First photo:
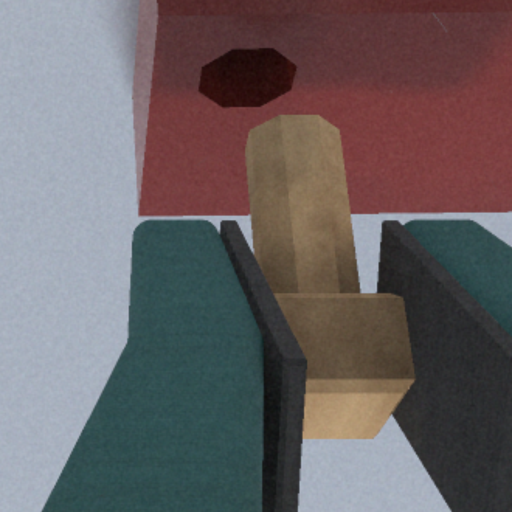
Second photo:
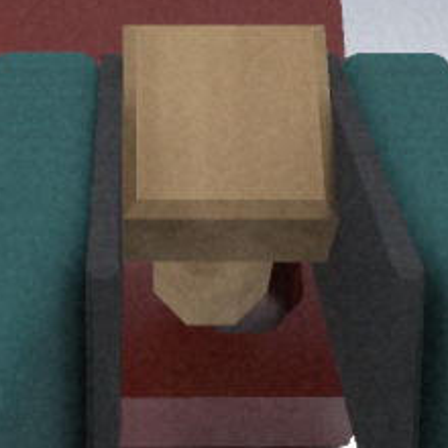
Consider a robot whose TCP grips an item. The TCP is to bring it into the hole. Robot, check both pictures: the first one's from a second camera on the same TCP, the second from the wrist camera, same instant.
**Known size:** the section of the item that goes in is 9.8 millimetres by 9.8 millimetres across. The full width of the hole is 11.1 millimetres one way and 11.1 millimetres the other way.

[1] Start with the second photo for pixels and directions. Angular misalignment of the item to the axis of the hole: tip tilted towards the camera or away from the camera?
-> Towards
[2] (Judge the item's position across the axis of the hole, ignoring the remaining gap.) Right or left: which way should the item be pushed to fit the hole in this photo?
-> It should be pushed to the right.
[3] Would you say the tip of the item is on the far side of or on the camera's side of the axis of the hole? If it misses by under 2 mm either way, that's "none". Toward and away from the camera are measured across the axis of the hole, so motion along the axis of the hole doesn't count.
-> Camera's side
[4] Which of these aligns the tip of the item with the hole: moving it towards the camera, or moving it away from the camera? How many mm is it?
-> Away, 3.4 mm
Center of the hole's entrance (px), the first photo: (247, 78)
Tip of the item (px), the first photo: (291, 140)
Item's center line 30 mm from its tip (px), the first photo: (319, 394)
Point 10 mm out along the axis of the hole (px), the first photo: (254, 148)
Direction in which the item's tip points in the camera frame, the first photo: [0.00, -0.88, 0.48]
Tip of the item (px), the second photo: (209, 269)
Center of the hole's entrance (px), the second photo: (243, 273)
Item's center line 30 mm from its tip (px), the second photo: (226, 126)
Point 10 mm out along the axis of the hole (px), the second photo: (248, 239)
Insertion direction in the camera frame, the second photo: [0.01, 0.54, 0.84]
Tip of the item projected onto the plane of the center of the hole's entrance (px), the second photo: (206, 305)
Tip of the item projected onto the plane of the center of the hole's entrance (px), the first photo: (281, 62)
